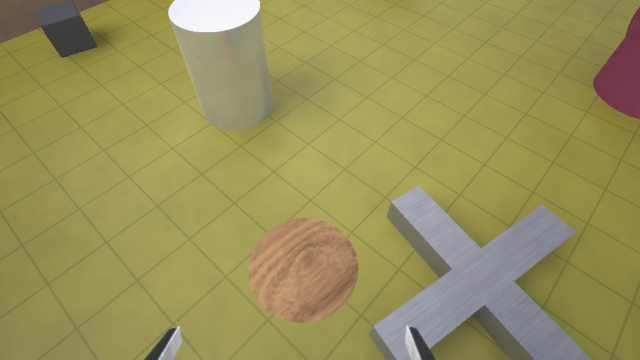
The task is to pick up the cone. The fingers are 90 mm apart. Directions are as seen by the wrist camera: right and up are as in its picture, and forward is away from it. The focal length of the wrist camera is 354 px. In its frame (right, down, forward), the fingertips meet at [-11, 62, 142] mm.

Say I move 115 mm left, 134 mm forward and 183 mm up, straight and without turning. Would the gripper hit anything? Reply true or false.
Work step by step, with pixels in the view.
Path of the gripper's tip: [293, 334] to [158, 24]
Height above the table: 82 mm to 82 mm
After 219 mm, a finger hits the steel cylinder at [230, 43].
Answer: true

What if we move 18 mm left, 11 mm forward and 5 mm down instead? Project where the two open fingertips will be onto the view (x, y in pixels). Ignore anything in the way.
[149, 335] and [358, 334]

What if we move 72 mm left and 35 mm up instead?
[1, 246] and [227, 245]

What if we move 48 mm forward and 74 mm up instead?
[216, 157] and [383, 157]
